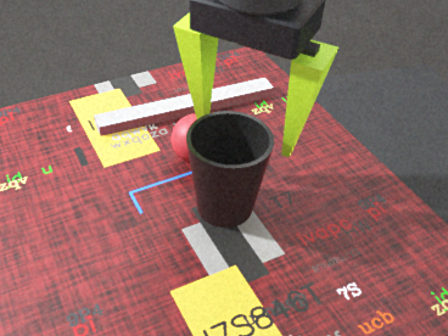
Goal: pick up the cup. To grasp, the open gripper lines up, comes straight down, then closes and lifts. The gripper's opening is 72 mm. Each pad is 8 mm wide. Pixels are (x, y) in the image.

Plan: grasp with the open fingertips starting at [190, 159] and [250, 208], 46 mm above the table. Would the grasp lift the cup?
No
